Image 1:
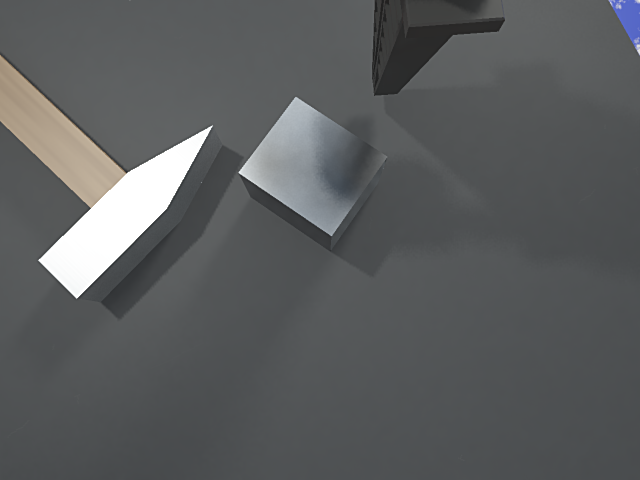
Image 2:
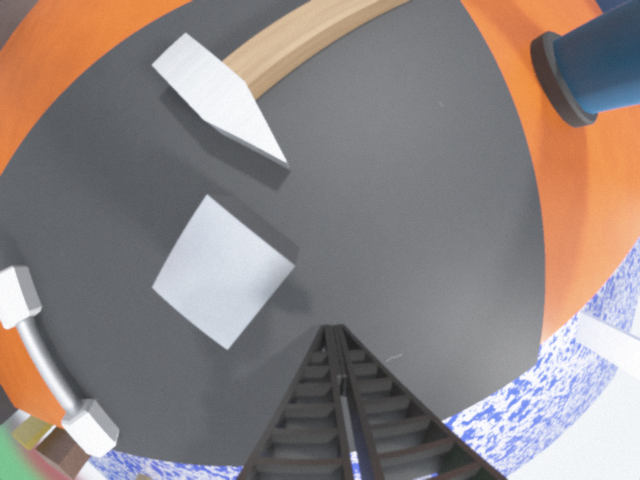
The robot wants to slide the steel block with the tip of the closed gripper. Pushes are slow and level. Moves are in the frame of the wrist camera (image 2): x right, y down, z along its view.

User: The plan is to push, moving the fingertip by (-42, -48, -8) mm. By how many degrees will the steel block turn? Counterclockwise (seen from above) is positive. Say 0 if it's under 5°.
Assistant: 40
